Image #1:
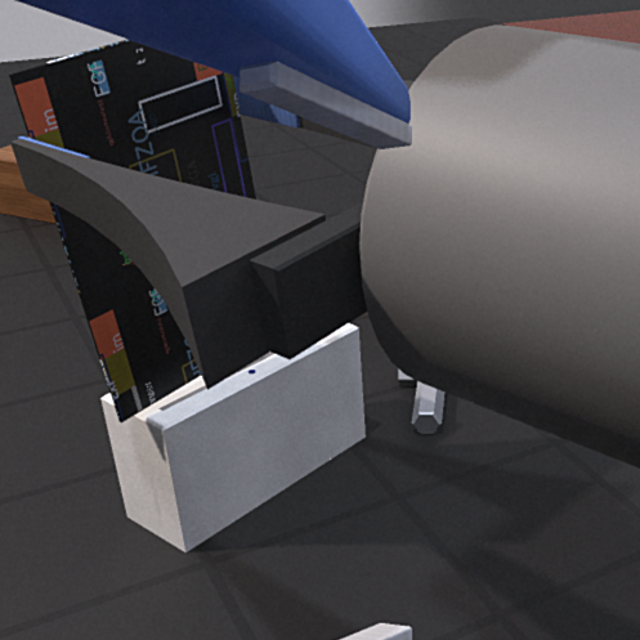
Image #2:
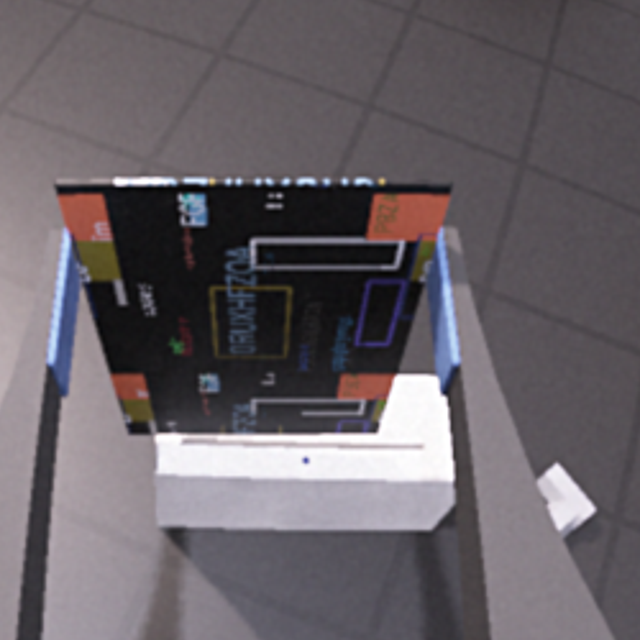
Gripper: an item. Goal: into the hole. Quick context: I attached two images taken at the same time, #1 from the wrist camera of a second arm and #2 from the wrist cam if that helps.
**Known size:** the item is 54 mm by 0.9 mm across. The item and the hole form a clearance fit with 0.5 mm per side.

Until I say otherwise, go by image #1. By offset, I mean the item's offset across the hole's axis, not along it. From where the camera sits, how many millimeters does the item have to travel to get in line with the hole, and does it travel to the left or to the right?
9.8 mm, to the right

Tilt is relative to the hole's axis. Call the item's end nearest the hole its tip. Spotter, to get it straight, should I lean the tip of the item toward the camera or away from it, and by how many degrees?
Toward the camera, 3°

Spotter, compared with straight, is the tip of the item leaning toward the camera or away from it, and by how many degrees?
Away from the camera, 3°

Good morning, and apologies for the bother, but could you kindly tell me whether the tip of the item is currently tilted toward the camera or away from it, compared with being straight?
Away

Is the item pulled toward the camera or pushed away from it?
pulled

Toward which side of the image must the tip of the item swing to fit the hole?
Left

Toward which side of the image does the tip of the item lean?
Right

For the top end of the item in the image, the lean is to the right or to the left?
left
